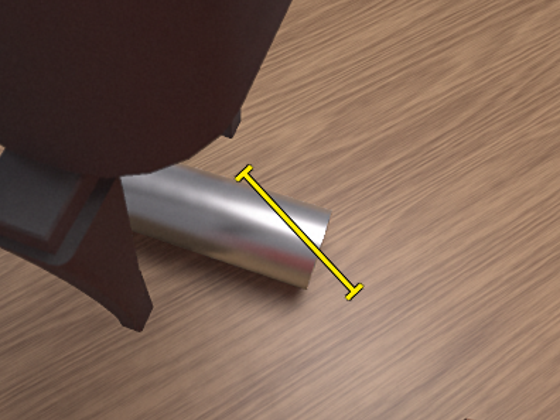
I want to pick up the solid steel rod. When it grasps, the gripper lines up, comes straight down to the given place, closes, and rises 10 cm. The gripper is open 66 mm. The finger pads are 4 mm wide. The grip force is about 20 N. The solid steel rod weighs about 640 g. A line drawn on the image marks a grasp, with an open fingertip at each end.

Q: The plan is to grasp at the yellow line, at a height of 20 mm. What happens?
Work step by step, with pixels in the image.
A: Open fingertips: [243, 173] and [354, 291]
Way in: clear.
The fingers overlap it by 13 mm from their tips.
They meet a corner or a slope.
That's too steep for friction to hold.
Answer: It slips out as the fingers close.
